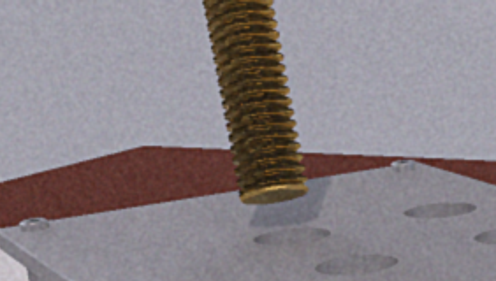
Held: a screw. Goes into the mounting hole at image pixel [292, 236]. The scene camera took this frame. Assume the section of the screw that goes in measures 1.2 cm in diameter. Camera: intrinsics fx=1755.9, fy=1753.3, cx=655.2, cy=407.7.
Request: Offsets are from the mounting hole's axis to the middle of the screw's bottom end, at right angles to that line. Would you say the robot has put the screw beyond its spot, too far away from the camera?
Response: Yes

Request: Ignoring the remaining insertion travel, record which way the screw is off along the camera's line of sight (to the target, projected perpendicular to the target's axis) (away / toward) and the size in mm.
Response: Away, 9.8 mm

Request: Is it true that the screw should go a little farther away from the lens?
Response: No

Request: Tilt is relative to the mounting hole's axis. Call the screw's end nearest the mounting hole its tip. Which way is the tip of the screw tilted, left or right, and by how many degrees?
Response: Right, 3 degrees

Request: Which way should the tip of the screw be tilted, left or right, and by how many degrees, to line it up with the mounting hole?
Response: Left, 3 degrees

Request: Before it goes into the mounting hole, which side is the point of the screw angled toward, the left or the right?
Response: It's angled toward the right.

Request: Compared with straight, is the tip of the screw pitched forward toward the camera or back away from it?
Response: The tip is pitched forward toward the camera.

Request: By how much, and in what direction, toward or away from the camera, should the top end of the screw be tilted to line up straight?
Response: 21° toward the camera

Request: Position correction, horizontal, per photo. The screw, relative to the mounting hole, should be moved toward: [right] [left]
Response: Right

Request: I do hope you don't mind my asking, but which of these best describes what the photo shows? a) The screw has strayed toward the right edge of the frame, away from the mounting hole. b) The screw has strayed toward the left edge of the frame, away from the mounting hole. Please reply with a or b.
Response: b
